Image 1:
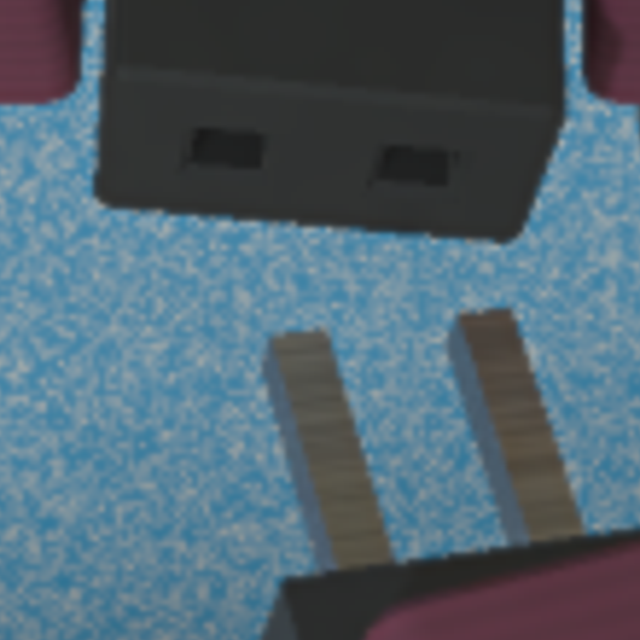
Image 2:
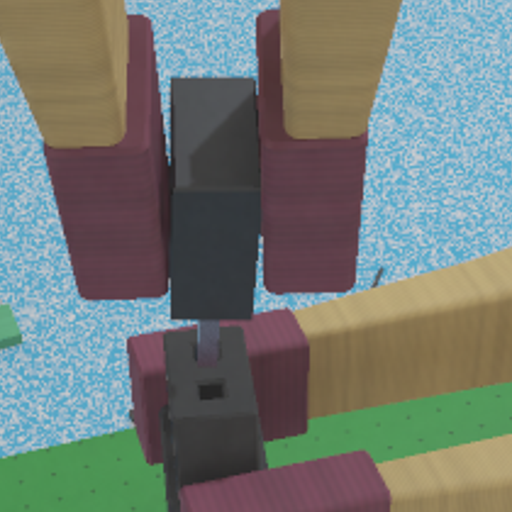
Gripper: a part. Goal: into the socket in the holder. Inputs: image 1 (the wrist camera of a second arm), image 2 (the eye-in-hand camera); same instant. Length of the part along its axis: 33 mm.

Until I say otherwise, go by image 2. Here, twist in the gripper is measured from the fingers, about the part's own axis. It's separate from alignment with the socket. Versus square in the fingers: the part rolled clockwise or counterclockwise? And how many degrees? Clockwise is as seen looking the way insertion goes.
counterclockwise, 2 degrees
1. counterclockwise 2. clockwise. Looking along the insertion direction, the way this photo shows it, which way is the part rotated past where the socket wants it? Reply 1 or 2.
2
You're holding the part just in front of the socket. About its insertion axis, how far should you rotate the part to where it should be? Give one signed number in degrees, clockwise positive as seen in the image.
-3°
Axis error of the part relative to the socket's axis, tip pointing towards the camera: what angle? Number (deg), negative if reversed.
-15
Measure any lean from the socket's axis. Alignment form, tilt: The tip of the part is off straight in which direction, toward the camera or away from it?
The tip is off straight by 15° away from the camera.
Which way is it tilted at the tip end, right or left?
left
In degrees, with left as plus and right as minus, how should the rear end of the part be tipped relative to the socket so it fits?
+4°
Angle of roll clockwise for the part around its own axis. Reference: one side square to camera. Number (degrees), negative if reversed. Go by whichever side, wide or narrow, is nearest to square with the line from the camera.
-4
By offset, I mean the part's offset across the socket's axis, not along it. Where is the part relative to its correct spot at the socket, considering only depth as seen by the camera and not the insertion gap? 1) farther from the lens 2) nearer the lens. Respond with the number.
2
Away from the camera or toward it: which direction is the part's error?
Toward the camera.
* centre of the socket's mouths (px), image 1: (324, 165)
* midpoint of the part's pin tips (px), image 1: (386, 336)
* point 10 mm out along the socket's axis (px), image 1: (320, 375)
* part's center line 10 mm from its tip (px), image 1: (451, 548)
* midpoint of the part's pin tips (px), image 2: (205, 332)
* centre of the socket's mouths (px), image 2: (208, 369)
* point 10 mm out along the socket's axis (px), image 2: (204, 305)
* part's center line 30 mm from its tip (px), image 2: (214, 149)
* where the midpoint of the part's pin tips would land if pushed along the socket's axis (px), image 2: (208, 382)
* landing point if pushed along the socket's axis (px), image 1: (388, 173)
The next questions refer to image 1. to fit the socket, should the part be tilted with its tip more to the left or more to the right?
right
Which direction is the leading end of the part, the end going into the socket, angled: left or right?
left
